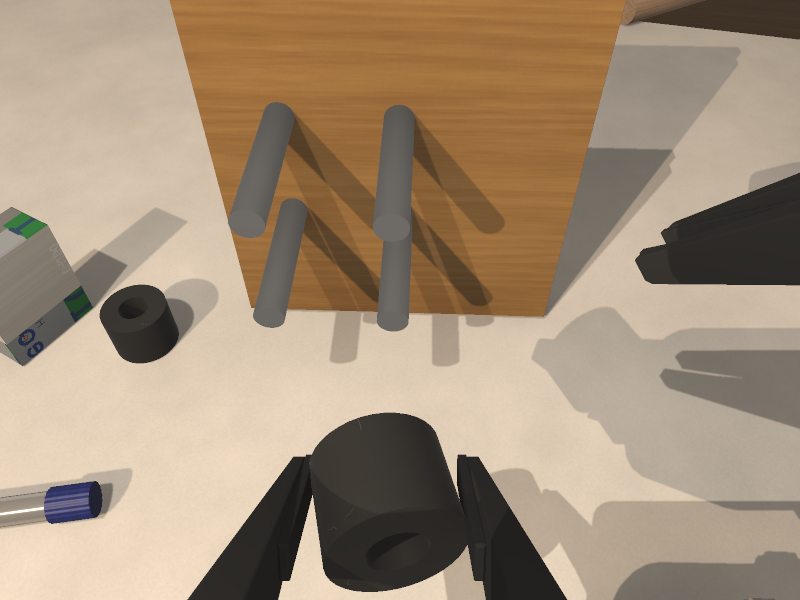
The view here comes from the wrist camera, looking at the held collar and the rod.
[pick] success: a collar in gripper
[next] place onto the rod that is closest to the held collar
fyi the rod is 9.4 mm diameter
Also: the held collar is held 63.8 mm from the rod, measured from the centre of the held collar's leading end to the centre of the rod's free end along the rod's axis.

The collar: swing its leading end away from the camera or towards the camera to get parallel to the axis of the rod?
towards
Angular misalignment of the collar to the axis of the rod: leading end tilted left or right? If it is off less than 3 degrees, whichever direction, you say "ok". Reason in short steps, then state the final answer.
Leading end at (374, 456)
10 mm back along its center line: (386, 503)
If it were straight, that would be at (371, 508)
The difference has a component of 14.5 px right
At about 5.78 px/mm, that's 14.5 / 5.78 = 2.5 mm
Its rear end leans asin(2.5 / 10) = 14° that way, so its leading end points left
Final answer: left
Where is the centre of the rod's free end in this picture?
(391, 228)
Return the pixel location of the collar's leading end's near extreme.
(374, 412)
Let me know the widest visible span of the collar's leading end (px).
132 px
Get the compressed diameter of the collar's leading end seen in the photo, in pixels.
80 px
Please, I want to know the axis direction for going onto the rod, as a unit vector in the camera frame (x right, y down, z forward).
[0.04, -0.75, 0.67]
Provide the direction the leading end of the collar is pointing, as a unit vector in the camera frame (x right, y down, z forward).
[-0.22, -0.62, 0.76]
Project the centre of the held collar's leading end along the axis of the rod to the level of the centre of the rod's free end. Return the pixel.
(391, 225)
